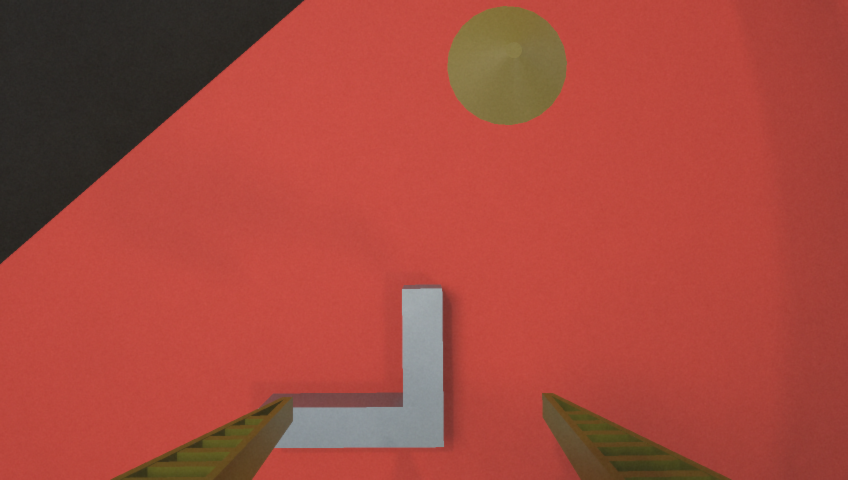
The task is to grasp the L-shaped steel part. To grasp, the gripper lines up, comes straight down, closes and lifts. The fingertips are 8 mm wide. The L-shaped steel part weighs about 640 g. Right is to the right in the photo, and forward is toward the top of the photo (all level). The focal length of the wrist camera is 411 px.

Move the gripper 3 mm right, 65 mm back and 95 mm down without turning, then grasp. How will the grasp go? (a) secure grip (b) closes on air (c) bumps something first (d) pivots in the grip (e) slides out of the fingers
b

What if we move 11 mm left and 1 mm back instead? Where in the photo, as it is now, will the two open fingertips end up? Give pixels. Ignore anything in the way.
(260, 412) and (509, 409)

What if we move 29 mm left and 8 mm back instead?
(207, 430) and (456, 427)

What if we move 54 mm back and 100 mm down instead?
(348, 432) and (494, 430)

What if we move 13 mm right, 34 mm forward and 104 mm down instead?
(371, 280) and (514, 278)
